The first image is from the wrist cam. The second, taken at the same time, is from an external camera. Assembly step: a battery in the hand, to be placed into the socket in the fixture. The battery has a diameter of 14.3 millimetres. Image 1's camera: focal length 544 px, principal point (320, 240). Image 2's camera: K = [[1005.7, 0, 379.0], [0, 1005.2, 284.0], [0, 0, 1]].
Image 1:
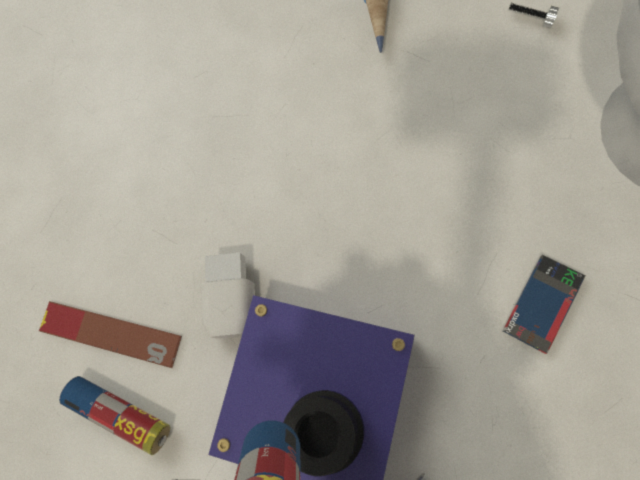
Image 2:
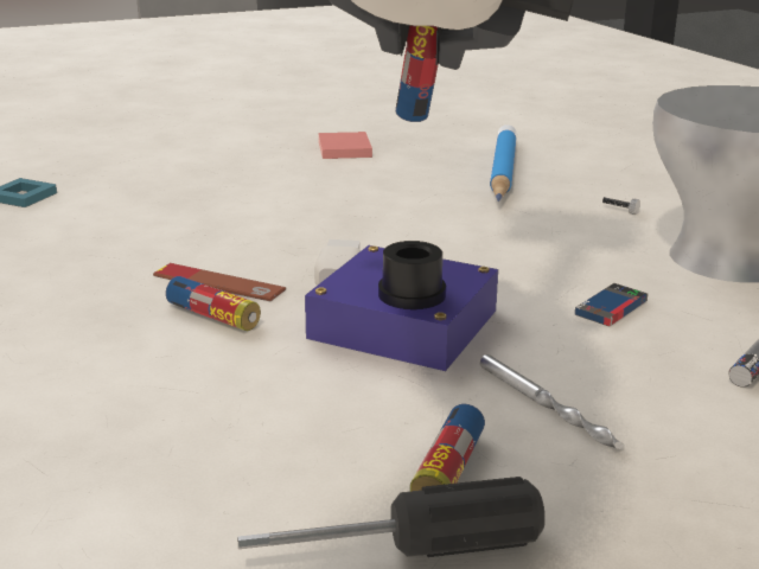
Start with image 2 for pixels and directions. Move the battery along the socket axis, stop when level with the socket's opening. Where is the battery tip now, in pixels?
(408, 248)
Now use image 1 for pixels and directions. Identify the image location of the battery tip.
(271, 448)
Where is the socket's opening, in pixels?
(317, 436)
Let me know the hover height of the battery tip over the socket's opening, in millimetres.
61.9 mm
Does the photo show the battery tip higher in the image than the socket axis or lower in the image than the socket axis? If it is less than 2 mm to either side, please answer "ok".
Higher
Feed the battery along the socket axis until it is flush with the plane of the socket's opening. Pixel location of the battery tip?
(311, 426)
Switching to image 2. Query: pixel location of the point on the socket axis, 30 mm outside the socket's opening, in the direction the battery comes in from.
(414, 187)
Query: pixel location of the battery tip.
(411, 113)
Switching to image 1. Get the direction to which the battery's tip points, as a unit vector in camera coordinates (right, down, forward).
[-0.04, -0.02, 1.00]
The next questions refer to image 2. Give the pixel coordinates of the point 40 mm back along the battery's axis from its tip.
(427, 28)
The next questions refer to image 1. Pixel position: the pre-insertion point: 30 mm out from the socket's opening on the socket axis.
(302, 446)
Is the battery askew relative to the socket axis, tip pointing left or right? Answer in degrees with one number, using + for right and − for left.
-10
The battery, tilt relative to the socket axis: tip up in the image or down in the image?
Up
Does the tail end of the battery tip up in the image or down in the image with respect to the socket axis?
Down
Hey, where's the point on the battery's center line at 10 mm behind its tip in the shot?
(269, 465)
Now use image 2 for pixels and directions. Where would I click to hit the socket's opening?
(412, 251)
